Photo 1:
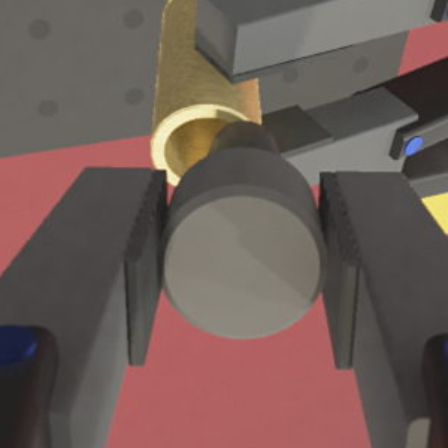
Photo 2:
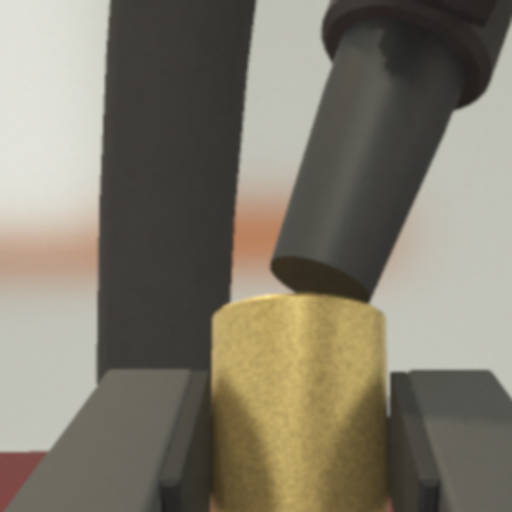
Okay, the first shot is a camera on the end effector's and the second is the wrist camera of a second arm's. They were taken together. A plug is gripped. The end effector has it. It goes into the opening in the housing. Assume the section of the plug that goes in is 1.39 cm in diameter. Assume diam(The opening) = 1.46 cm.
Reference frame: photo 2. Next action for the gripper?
Tilt the plug's rear end 20° left and 5° to the near side, pivoting on its tip. Move the plug 2.1 mm left and 5.8 mm to the far side. Then slide it straight in.
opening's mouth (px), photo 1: (207, 153)
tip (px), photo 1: (244, 153)
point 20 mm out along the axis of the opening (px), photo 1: (207, 236)
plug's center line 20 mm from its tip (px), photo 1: (243, 196)
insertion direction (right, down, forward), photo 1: [-0.04, -0.67, 0.74]
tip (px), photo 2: (319, 283)
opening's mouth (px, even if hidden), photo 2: (299, 318)
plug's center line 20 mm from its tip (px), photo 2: (381, 118)
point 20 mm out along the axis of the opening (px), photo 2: (299, 144)
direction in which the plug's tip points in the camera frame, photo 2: [-0.34, 0.92, -0.21]
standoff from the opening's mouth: 2.0 mm
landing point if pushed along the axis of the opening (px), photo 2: (319, 302)
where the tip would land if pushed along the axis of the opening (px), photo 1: (243, 145)

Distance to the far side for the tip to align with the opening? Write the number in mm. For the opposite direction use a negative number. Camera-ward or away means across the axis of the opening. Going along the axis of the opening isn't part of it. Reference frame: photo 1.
1.3

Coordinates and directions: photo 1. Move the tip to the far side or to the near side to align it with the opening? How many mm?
far side, 1.3 mm

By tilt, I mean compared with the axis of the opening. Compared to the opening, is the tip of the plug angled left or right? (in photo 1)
Right.

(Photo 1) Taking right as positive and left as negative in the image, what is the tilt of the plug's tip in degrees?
2°
